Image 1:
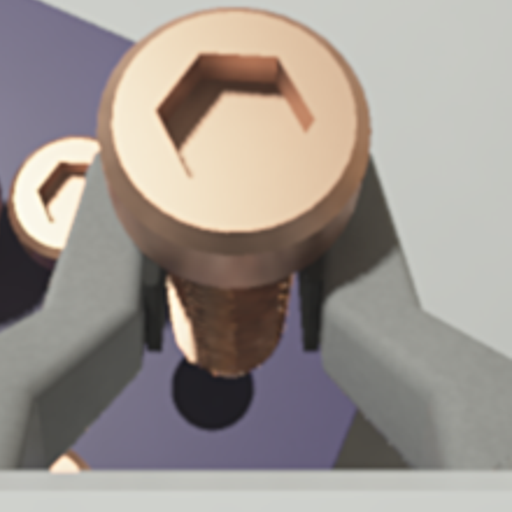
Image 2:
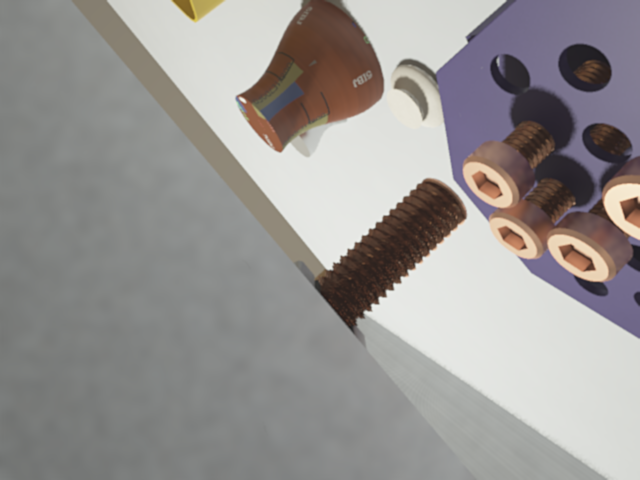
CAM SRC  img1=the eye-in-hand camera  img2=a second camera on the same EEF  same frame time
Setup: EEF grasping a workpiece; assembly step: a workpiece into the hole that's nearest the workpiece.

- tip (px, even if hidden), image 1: (230, 321)
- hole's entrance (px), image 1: (212, 386)
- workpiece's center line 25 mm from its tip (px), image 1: (231, 264)
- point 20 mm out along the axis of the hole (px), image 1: (211, 362)
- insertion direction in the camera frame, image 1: [0.00, 0.51, 0.86]
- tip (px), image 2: (445, 199)
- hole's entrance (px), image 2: (583, 68)
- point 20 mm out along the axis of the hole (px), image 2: (540, 110)
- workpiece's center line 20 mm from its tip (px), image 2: (391, 249)
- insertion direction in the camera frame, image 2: [0.73, -0.67, 0.17]
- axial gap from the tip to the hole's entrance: 62.8 mm
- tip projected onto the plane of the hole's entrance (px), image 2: (593, 56)
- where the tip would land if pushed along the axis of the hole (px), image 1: (229, 408)
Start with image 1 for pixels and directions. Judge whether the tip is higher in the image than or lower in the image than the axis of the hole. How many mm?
4.1 mm lower
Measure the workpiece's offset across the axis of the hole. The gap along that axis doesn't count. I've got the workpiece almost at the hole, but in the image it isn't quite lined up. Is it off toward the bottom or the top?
bottom
